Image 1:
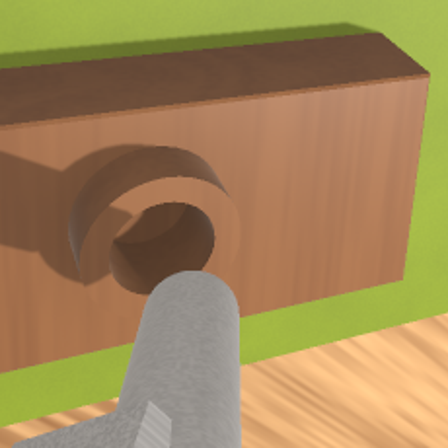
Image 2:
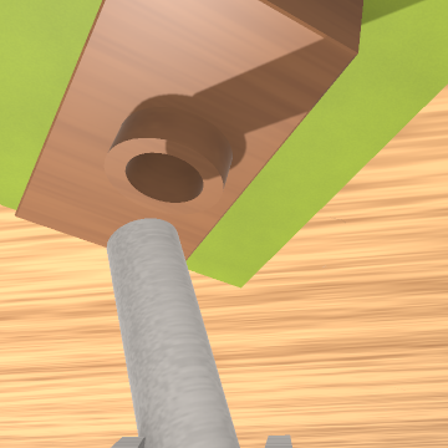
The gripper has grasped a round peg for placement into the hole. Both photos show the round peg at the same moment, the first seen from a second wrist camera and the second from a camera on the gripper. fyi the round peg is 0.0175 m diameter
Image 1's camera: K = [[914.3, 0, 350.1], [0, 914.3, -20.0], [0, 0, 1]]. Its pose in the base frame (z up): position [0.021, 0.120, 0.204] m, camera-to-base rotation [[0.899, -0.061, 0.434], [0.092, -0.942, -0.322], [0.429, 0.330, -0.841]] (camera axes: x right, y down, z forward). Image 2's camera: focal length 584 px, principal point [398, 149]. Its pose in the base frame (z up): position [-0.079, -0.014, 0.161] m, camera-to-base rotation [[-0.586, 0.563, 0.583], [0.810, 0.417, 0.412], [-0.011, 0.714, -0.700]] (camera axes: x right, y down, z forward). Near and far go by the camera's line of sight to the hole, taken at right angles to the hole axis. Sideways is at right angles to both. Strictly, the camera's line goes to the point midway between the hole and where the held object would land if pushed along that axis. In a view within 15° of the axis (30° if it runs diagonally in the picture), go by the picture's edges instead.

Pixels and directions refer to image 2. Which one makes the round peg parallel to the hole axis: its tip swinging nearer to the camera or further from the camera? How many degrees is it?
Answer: 17 degrees nearer
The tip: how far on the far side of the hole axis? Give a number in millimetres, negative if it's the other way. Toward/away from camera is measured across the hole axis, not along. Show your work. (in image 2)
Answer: Image 2: tip at [142, 238], hole at [164, 178]
Image 1: tip at [191, 314], hole at [163, 249]
Let g be the gap along the axis, d the offset away from image 2's camera, and s the offset to the right in image 2
s ≈ 0.1 mm
In image 2 it looks 16.6 mm out along the axis: 0.79 g + 0.61 d = 16.6
In image 1 it looks -0.1 mm across the axis (right is positive): 0.97 d + 0.23 s = -0.1
Solving: g = 21.1 mm, d = -0.1 mm
So: -0.1
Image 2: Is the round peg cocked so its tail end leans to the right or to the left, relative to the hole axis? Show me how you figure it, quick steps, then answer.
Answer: Tip at [142, 238]
50 mm back along its center line: [180, 404]
If it were straight, that would be at [65, 437]
The difference has a component of 96.0 px to the right
At about 5.07 px/mm, that's 96.0 / 5.07 = 18.9 mm
Its tail end leans asin(18.9 / 50) = 22° that way, so its tip points to the left
So: Right
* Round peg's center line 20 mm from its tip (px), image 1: [186, 357]
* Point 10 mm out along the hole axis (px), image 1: [176, 278]
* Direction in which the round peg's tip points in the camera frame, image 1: [-0.13, 0.01, 0.99]
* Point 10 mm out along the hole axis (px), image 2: [154, 205]
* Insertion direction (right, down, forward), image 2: [0.01, -0.71, 0.70]
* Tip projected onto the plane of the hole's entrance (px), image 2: [165, 178]
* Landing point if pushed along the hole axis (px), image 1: [162, 249]
